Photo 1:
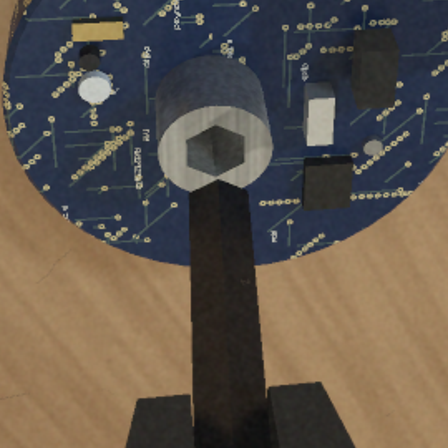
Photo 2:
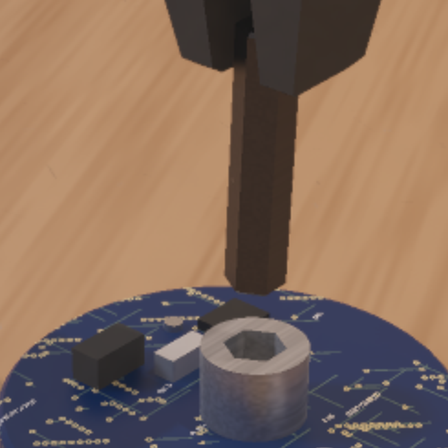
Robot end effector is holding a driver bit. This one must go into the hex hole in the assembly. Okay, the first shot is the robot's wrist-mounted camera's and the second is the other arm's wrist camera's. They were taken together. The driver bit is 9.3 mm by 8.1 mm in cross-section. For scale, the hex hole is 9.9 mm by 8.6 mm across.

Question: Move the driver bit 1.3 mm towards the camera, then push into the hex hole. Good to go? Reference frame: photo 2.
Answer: No. That move goes the wrong way. Swing the driver bit's back end 2.4° away from the camera, pivoting on its tip. Move the driver bit 1.3 mm away from the camera. Then push it straight in.
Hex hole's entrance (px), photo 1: x=215, y=151
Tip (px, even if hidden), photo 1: x=218, y=202
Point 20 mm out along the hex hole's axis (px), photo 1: x=228, y=253
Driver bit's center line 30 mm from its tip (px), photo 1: x=228, y=388
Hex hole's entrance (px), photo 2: x=255, y=345
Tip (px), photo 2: x=254, y=282
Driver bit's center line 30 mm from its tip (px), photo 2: x=265, y=98
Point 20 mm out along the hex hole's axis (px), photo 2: x=257, y=228
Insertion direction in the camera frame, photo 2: [-0.03, 0.82, 0.57]
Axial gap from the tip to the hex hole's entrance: 11.7 mm
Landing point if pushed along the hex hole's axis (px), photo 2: x=253, y=349
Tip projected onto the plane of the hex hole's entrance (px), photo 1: x=211, y=145
